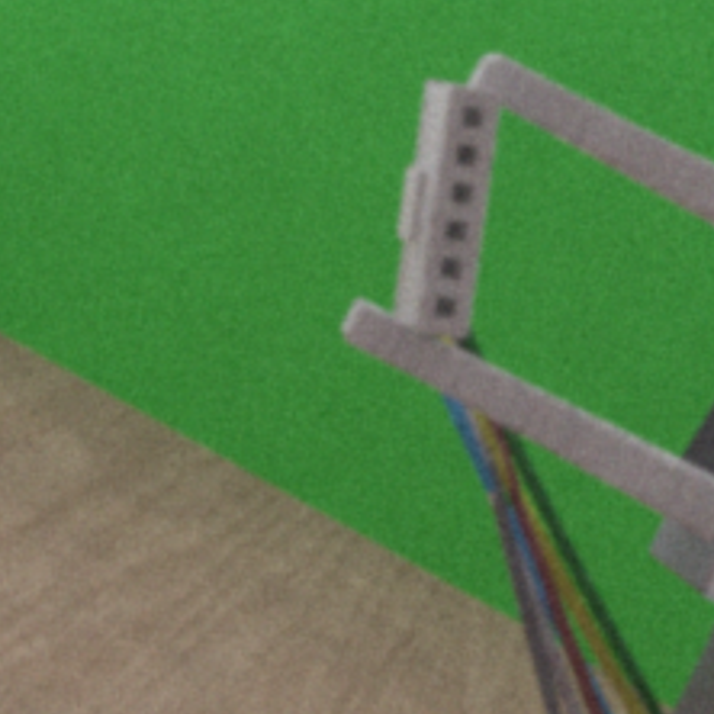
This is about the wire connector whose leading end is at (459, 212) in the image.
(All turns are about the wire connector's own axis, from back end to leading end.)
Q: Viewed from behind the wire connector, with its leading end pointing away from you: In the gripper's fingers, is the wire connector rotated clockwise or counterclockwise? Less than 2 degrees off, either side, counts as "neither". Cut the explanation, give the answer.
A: clockwise

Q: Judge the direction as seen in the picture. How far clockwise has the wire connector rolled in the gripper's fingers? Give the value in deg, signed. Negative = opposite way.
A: -20

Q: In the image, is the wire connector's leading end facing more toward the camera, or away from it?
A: toward

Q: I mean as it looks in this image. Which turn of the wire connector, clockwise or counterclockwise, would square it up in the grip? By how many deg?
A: clockwise, 20 degrees
